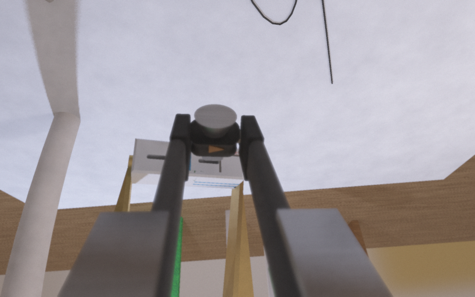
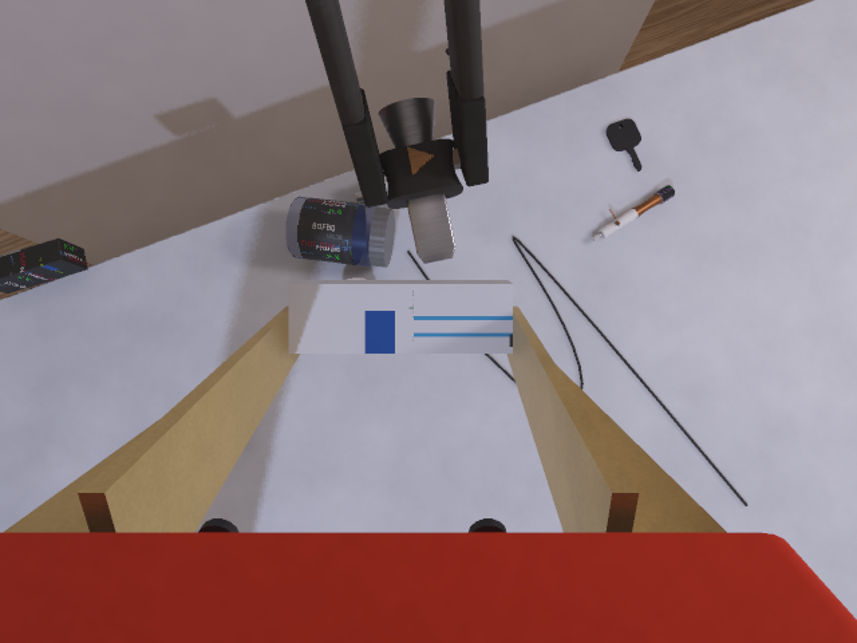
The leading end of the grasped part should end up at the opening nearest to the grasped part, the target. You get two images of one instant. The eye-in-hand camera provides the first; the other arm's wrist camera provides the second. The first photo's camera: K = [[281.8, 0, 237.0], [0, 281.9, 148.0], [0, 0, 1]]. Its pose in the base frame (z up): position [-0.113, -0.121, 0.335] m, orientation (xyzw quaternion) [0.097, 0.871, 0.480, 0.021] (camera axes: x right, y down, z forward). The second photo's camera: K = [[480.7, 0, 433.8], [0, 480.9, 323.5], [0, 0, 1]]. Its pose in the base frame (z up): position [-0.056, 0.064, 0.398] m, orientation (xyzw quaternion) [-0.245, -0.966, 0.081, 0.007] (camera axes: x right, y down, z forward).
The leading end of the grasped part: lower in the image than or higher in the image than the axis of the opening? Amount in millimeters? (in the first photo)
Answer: 1.3 mm lower
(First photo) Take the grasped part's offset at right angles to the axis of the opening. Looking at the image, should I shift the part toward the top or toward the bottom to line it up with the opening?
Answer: Shift it toward the top of the image.
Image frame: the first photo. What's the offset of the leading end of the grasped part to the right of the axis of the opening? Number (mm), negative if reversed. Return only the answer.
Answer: 0.9
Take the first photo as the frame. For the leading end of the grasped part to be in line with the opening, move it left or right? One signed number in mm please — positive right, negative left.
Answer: -0.9
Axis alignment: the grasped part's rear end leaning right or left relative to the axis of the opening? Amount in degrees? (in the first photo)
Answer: 12° left
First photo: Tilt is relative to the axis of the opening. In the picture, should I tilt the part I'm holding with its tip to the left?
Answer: Yes
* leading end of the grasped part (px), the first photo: (212, 159)
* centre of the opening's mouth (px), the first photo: (208, 161)
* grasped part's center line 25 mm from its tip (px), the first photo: (213, 141)
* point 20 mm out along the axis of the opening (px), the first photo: (216, 148)
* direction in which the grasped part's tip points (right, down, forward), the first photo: [-0.11, 0.41, 0.90]
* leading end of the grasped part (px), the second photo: (438, 260)
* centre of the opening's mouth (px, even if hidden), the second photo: (436, 282)
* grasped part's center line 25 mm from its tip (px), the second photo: (422, 185)
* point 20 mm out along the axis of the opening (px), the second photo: (436, 221)
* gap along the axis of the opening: 6.9 mm
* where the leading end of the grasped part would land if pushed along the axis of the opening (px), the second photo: (438, 282)
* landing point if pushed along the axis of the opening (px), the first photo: (210, 163)
